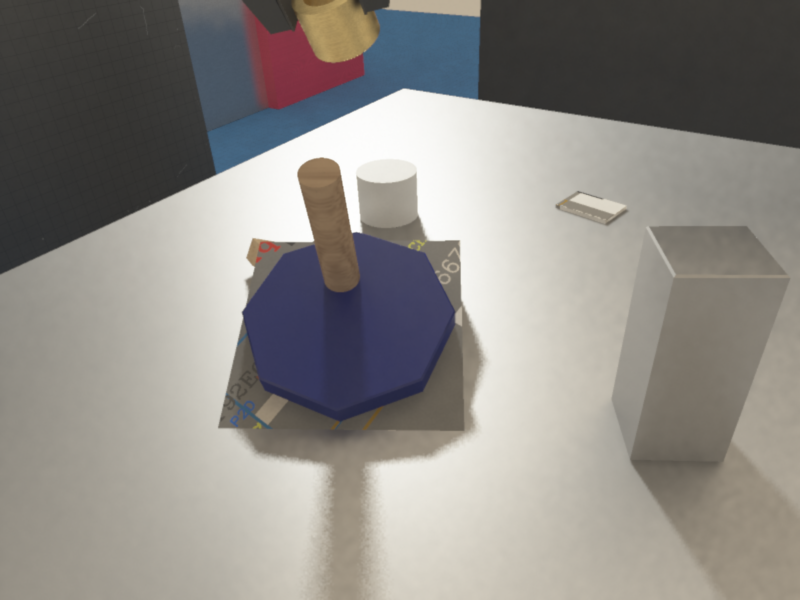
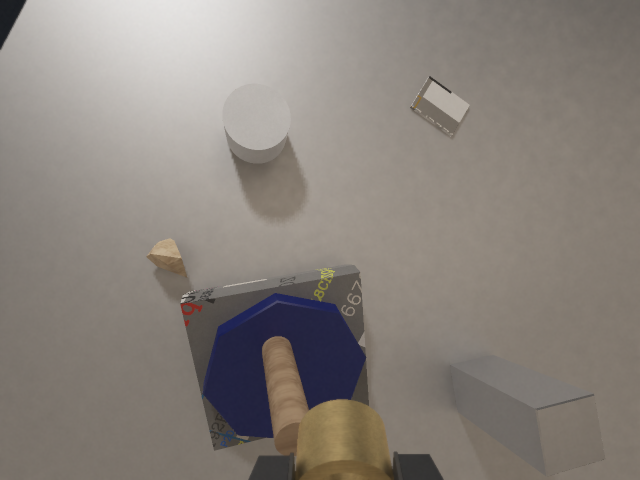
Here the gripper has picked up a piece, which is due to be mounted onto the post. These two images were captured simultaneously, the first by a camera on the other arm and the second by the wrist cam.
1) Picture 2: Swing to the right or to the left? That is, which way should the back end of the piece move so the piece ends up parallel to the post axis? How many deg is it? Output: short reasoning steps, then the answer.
Leading end at (341, 432)
10 mm back along its center line: (343, 468)
If it were straight, that would be at (353, 464)
The difference has a component of 10.4 px to the left
At about 4.32 px/mm, that's 10.4 / 4.32 = 2.4 mm
Its back end leans asin(2.4 / 10) = 14° that way, so its leading end points to the right
So: right, 14°

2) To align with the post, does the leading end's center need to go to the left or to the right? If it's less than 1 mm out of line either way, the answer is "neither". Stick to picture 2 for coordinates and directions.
left

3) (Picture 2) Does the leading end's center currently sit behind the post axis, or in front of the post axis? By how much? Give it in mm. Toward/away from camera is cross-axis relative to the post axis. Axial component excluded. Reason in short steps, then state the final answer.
Picture 2: leading end at (341, 432), post at (295, 439)
Picture 1: leading end at (346, 39), post at (318, 172)
Let g be the gap along the axis, d the offset away from picture 2's camera, and s the offset to the right in picture 2
s ≈ 13.6 mm
In picture 2 it looks 1.4 mm out along the axis: 0.71 g + 0.7 d - 0.05 s = 1.4
In picture 1 it looks 38.4 mm out along the axis: 0.75 g - 0.66 d - 0.1 s = 38.4
Solving: g = 29.4 mm, d = -26.8 mm
So: in front, 26.8 mm

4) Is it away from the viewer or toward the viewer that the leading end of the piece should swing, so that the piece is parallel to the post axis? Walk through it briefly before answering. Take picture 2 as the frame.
If it were straight, the piece would be seen about 46° from end-on
It's seen about 48° from end-on
Its back end leans 48 - 46 = 2° away from the viewer, so its leading end points toward the viewer
So: away
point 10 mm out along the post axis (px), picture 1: (313, 148)
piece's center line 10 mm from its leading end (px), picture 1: (334, 10)
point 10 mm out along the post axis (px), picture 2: (300, 463)
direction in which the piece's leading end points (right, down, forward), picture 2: [0.01, -0.37, 0.93]
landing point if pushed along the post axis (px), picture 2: (317, 364)
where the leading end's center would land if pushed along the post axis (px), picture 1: (357, 116)

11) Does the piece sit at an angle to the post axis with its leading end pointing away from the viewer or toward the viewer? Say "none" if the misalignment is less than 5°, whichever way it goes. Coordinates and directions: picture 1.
none
